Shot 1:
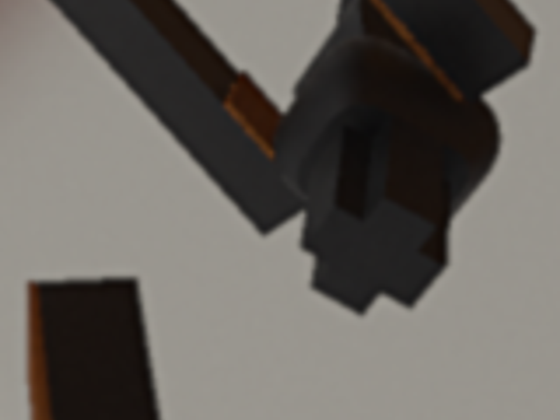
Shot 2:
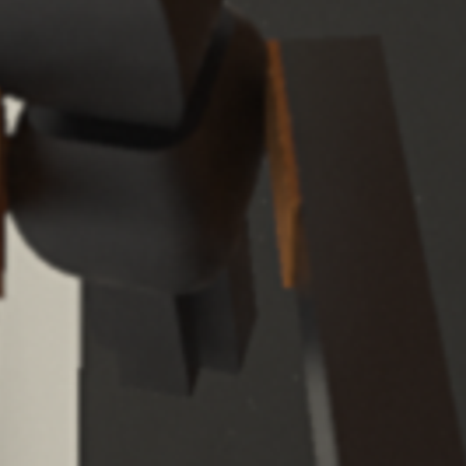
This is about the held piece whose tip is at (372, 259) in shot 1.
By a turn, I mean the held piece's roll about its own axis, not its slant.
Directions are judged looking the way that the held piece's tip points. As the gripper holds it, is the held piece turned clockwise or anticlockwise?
clockwise
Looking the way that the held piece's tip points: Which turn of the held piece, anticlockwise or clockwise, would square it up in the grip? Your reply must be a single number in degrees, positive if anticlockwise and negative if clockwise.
19
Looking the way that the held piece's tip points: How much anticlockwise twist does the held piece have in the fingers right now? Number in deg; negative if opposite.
-19
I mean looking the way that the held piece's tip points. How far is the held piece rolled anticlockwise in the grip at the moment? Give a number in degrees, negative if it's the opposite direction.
-19
